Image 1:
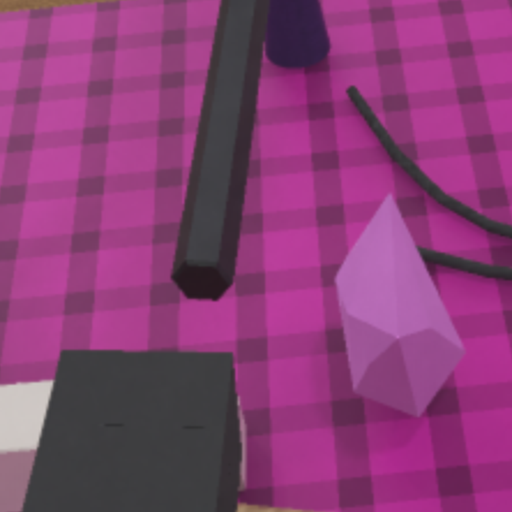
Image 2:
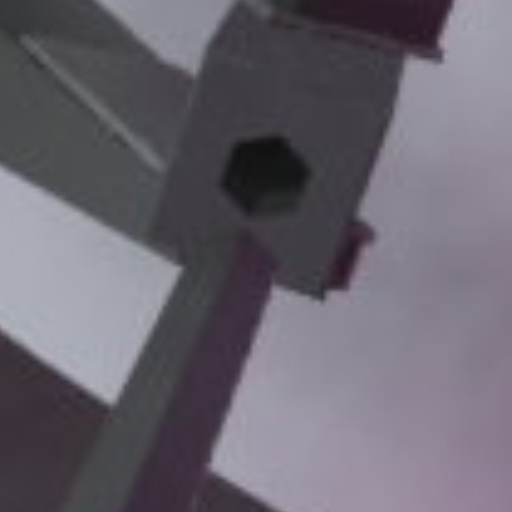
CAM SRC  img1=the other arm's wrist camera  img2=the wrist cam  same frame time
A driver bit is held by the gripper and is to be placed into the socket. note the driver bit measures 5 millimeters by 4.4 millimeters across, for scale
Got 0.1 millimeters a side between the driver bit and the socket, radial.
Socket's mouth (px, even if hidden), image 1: (156, 399)
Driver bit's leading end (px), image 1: (201, 283)
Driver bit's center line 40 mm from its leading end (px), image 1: (243, 11)
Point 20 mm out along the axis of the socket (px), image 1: (186, 218)
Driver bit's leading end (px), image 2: (233, 269)
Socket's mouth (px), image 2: (265, 177)
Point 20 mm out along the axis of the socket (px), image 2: (226, 272)
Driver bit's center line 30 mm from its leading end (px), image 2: (147, 472)
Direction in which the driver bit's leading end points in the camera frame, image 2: [-0.03, -0.25, 0.97]
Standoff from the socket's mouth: 12.4 mm
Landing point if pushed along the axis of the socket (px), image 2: (256, 210)
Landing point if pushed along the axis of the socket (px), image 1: (185, 401)

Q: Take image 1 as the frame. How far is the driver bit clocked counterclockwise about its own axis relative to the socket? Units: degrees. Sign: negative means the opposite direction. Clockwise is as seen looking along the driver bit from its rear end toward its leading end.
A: 4

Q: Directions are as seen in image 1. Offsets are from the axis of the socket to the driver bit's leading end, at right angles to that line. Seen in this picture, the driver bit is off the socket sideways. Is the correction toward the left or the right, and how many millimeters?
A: Toward the left, 2.0 mm

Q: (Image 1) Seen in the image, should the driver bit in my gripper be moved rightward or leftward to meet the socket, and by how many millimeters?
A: Leftward, 2.0 mm

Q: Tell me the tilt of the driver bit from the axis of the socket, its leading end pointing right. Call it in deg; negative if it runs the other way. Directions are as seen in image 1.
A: 0

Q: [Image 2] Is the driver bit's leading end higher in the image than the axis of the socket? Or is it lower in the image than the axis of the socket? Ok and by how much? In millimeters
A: Lower, 2.0 mm

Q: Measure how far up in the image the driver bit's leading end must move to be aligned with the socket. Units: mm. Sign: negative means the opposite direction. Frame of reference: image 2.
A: 2.0

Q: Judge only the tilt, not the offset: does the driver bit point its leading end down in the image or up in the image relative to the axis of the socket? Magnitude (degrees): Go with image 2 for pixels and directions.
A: 0°

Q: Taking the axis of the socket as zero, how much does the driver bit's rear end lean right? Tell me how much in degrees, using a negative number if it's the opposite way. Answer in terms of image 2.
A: -1
